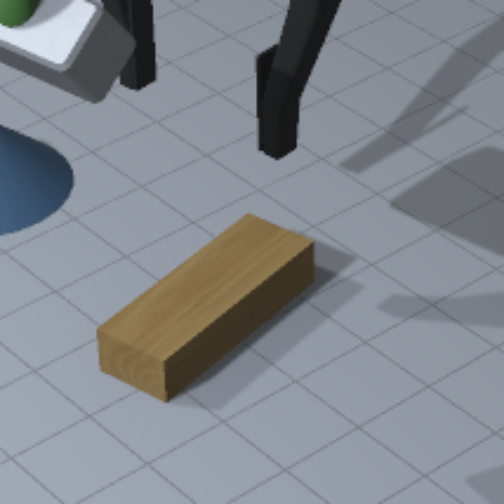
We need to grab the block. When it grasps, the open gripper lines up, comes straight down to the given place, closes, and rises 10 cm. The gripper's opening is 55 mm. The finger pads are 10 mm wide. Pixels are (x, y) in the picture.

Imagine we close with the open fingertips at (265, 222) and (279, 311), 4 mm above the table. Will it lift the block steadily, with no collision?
No
